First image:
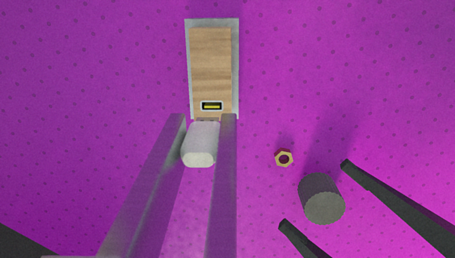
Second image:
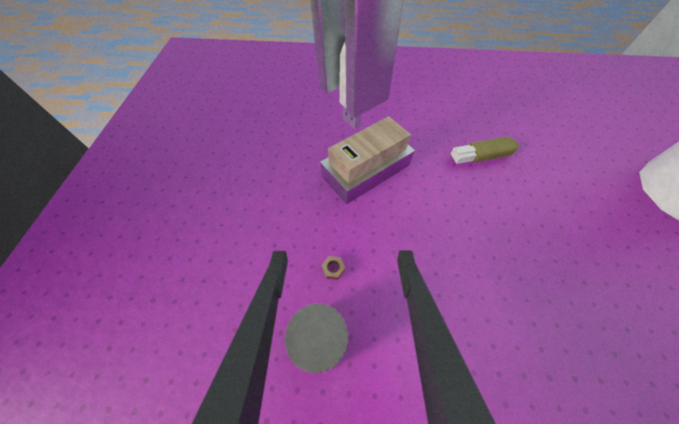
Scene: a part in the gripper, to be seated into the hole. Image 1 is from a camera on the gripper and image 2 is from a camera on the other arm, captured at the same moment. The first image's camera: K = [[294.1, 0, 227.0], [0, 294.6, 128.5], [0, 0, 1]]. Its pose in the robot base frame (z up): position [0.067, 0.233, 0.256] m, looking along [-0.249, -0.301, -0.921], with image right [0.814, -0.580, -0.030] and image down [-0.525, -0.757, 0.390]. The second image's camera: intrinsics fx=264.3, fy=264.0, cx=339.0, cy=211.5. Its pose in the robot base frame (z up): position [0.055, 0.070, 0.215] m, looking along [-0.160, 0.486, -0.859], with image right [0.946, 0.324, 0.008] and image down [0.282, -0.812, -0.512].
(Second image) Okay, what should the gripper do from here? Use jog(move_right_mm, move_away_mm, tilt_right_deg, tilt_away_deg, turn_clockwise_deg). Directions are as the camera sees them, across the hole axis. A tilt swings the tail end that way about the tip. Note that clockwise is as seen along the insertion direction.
jog(0.1, 0.0, 0, 0, 0)
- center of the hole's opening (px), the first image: [211, 106]
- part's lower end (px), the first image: [208, 120]
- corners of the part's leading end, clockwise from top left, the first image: [196, 116], [218, 116], [219, 124], [197, 124]
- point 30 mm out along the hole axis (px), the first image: [207, 123]
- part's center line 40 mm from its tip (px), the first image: [199, 155]
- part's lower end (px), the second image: [351, 122]
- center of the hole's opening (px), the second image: [349, 152]
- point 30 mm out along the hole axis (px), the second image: [352, 116]
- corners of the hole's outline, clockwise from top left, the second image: [341, 148], [347, 145], [358, 156], [352, 159]
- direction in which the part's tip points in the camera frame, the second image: [-0.01, 0.51, 0.86]
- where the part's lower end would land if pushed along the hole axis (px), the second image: [349, 152]
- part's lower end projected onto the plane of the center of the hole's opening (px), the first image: [211, 106]
